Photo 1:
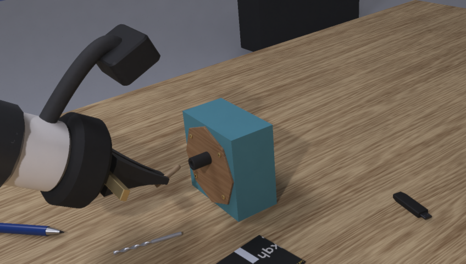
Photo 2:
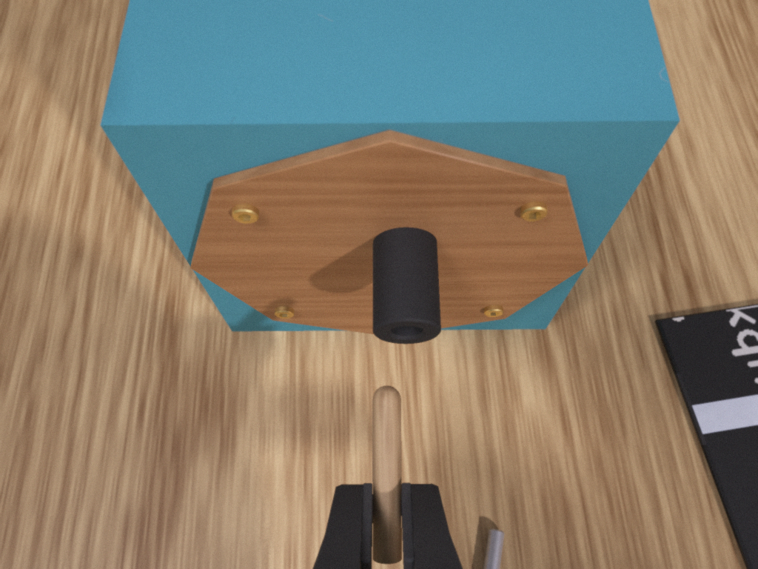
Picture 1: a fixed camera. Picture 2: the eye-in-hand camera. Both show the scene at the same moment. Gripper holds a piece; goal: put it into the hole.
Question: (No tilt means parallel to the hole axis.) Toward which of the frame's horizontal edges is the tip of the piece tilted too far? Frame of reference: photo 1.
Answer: Toward the top edge
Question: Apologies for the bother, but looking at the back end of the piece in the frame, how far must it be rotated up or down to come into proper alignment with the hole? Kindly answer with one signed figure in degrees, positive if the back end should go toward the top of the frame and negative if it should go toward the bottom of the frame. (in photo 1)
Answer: +18°
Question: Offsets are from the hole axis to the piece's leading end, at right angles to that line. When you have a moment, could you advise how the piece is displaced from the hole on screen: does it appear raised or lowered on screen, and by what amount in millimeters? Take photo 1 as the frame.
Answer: Raised, 2.8 mm
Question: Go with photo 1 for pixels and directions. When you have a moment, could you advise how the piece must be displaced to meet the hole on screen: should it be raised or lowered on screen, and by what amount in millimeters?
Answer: Lowered, 2.8 mm
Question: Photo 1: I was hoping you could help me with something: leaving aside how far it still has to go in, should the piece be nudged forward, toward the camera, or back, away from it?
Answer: forward
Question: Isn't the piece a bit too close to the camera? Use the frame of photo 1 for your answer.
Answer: No
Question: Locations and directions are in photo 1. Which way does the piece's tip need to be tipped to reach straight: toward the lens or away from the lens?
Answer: Away from the lens, by 12°.
